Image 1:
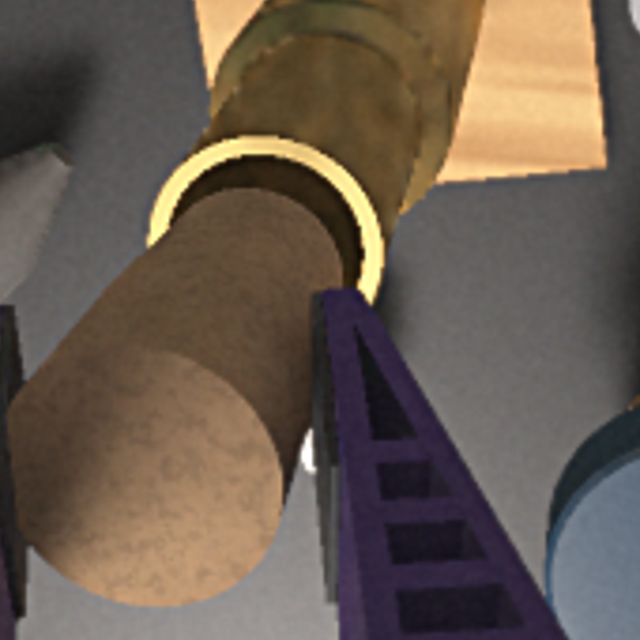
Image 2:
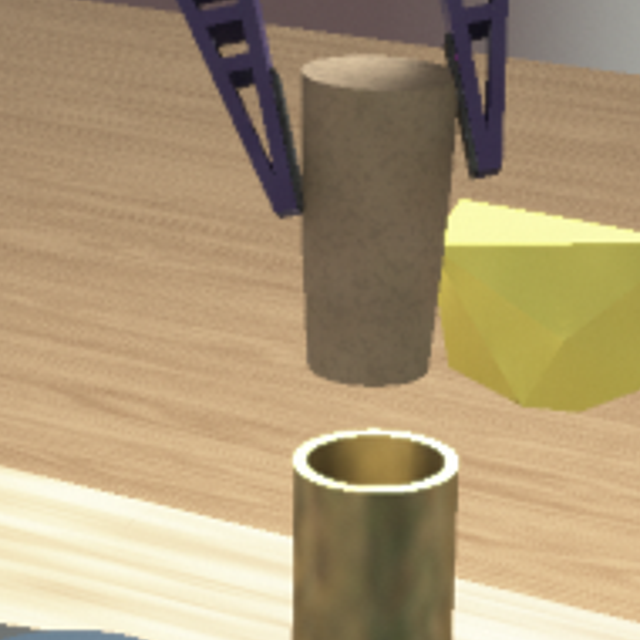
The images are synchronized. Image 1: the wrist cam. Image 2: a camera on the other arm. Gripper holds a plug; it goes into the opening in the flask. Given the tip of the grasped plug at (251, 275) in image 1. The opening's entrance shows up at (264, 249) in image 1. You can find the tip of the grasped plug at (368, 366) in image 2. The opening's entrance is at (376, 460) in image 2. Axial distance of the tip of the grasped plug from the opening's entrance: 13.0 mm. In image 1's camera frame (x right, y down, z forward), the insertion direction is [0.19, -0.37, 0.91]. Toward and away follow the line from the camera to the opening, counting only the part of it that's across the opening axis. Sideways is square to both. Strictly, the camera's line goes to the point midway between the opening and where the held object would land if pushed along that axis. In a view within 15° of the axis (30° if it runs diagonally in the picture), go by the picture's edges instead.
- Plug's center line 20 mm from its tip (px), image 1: (192, 381)
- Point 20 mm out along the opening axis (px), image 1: (219, 341)
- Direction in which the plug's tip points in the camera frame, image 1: [0.21, -0.37, 0.91]
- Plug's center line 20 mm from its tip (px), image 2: (375, 200)
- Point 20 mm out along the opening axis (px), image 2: (379, 301)
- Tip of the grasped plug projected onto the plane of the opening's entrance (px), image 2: (366, 468)
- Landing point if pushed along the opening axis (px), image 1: (278, 220)

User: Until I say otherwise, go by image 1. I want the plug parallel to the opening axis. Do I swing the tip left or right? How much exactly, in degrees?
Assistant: Left, 1 deg

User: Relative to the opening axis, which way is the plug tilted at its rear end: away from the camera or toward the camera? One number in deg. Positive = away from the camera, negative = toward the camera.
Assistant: 1

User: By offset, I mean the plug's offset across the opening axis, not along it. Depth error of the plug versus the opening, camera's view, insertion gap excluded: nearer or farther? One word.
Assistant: nearer

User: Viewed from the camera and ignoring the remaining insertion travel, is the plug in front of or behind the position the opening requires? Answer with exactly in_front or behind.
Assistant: in_front
